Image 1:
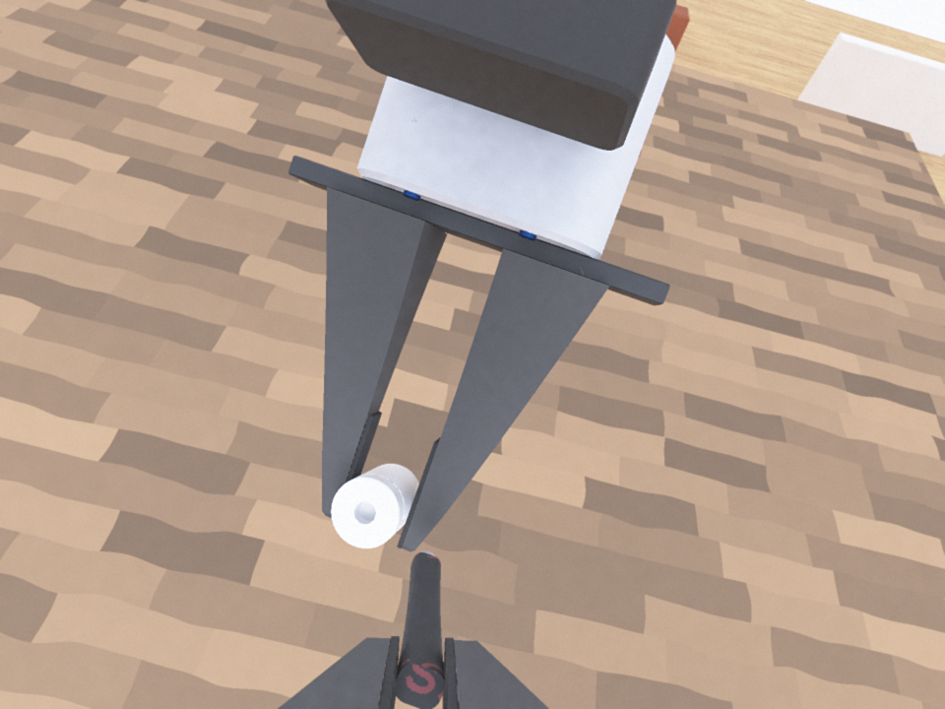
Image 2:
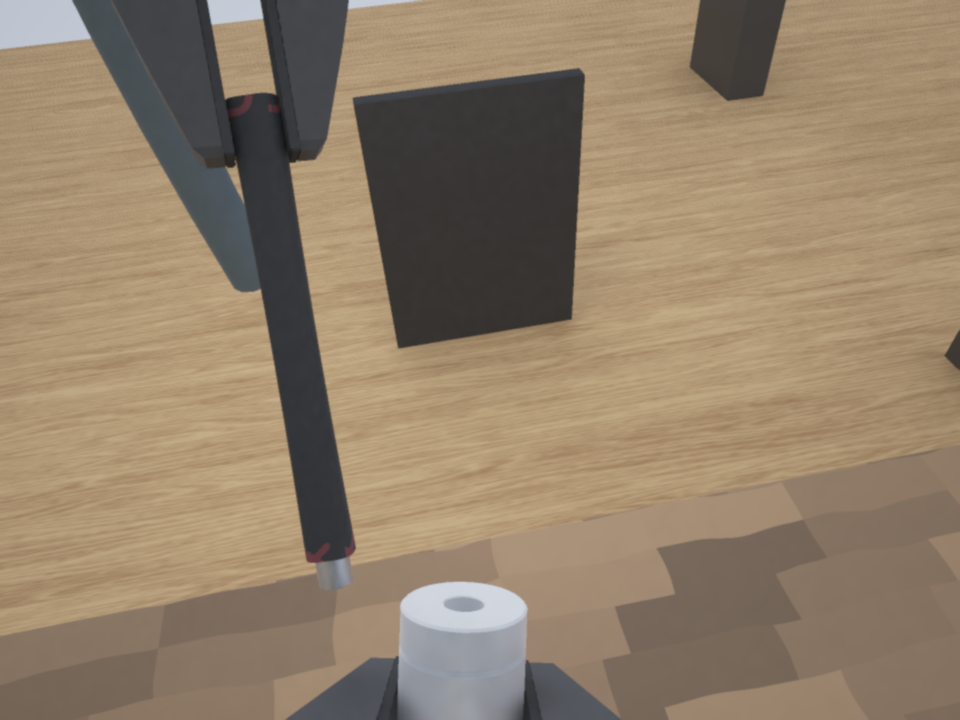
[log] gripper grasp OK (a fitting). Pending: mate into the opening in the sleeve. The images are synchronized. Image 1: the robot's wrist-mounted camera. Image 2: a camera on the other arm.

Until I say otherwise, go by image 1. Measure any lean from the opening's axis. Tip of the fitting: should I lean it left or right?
Right.

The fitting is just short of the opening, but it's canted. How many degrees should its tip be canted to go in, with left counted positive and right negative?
-11°

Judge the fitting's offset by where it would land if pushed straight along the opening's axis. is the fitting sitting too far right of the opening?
yes

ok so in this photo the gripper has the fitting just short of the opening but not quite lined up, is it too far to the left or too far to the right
too far to the right

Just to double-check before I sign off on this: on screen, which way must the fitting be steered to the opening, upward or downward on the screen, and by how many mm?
Upward, 12.7 mm
